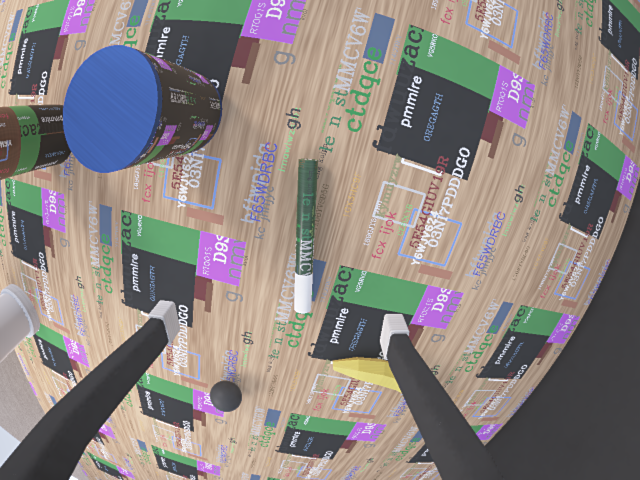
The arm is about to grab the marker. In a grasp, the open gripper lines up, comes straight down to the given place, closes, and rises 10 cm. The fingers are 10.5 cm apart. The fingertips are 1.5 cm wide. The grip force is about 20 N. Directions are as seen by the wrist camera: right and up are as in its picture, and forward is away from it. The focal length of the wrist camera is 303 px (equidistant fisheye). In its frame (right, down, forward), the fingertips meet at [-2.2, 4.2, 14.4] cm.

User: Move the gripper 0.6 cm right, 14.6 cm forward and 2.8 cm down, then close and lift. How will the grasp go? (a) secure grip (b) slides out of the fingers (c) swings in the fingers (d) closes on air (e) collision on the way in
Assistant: a

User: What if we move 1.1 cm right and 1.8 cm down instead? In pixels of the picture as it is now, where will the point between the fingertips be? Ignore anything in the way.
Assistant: [298, 359]

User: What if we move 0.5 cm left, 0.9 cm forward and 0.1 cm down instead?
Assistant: [268, 322]

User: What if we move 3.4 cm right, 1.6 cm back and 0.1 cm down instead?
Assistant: [348, 336]

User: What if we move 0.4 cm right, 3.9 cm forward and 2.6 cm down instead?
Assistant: [291, 346]

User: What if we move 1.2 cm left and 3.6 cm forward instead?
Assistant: [264, 308]

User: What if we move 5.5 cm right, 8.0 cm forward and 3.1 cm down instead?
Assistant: [363, 334]

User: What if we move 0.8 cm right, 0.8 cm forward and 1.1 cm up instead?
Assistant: [293, 299]

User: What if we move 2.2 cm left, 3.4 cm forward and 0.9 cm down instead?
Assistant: [248, 323]
